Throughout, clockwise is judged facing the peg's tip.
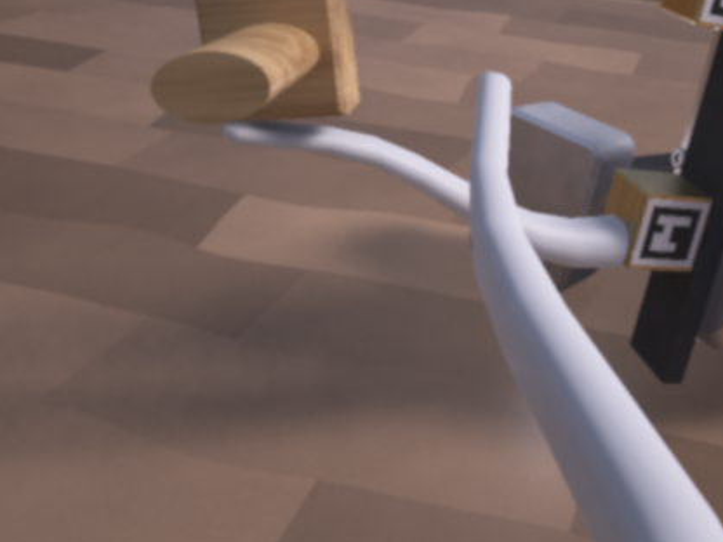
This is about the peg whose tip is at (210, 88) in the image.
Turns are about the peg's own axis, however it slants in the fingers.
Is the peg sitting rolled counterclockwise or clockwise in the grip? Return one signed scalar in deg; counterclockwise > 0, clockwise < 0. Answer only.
16
